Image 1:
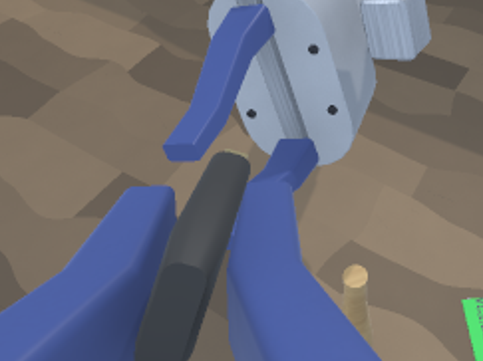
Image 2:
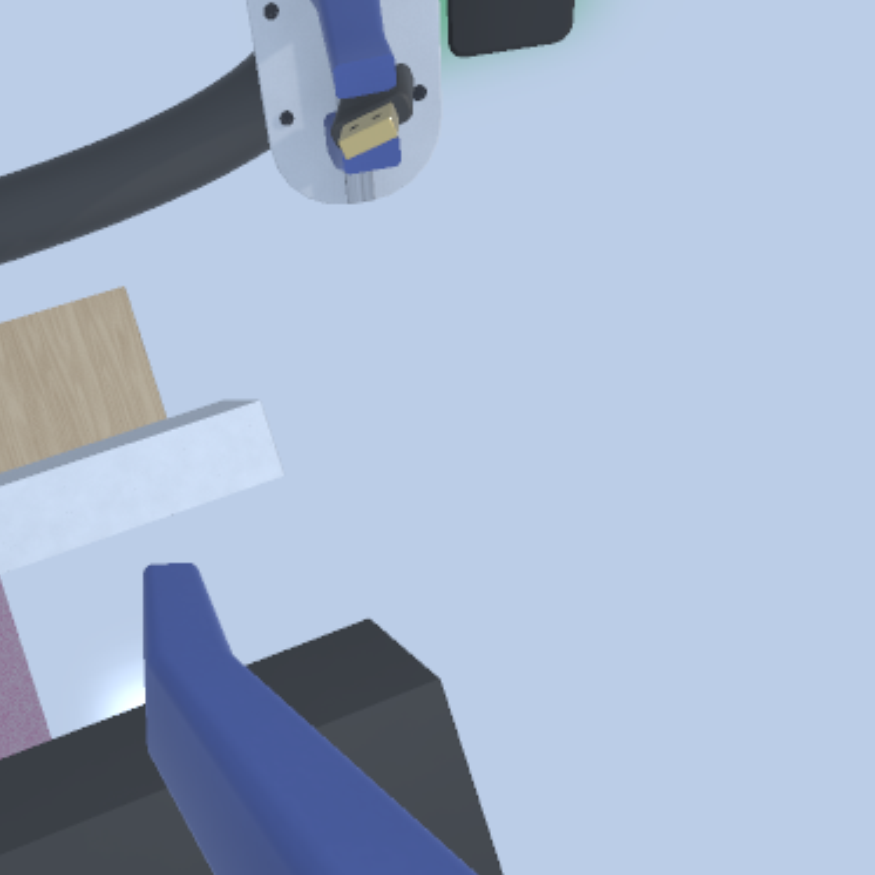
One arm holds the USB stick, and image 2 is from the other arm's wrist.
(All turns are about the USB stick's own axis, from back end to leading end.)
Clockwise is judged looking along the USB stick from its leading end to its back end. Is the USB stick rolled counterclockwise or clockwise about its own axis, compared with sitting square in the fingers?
counterclockwise

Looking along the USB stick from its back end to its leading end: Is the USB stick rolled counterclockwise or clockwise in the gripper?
clockwise

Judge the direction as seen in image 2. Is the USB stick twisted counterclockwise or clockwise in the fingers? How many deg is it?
18 degrees counterclockwise

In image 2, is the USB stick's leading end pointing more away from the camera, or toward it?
toward

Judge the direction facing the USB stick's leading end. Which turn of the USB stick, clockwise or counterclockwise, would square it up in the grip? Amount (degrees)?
18 degrees clockwise
